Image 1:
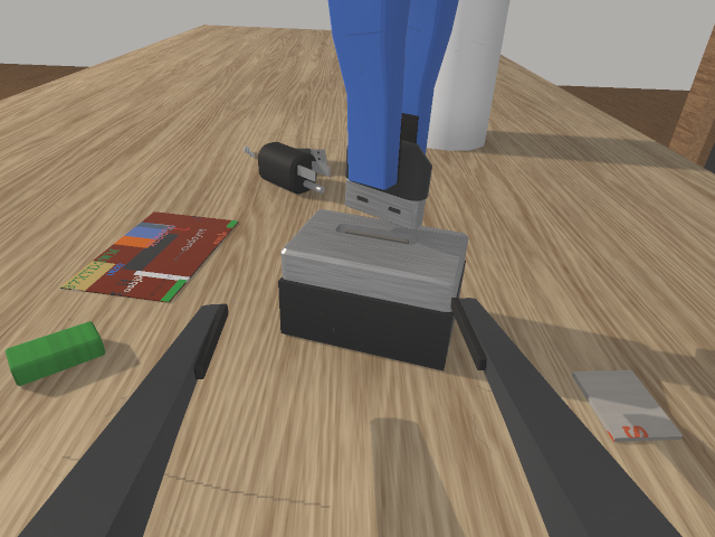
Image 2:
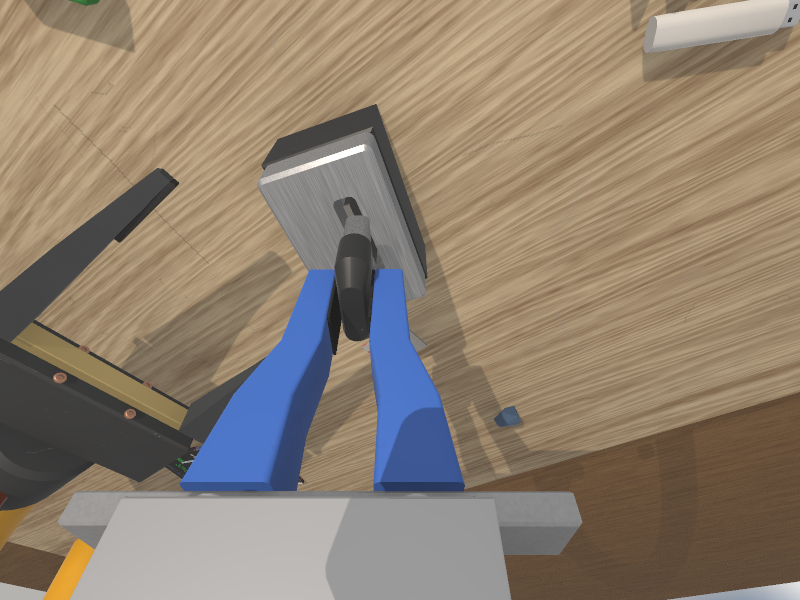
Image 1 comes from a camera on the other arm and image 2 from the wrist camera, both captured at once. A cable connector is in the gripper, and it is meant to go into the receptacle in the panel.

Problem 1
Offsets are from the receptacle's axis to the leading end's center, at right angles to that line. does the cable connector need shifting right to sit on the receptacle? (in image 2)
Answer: no
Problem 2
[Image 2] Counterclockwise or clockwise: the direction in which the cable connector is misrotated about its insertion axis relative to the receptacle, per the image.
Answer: clockwise
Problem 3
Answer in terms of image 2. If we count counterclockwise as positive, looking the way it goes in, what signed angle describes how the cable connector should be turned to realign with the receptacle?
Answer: 18°
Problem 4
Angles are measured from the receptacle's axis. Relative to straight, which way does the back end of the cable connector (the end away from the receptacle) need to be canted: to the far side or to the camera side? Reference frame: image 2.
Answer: Camera side
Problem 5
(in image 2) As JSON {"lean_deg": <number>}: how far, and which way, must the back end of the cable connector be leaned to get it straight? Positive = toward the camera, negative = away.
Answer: {"lean_deg": 2}
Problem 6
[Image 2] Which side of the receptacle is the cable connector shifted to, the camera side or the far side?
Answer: The far side, 1.5 mm.
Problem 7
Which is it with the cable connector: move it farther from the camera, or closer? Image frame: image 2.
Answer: Move it closer to the camera, 1.5 mm.
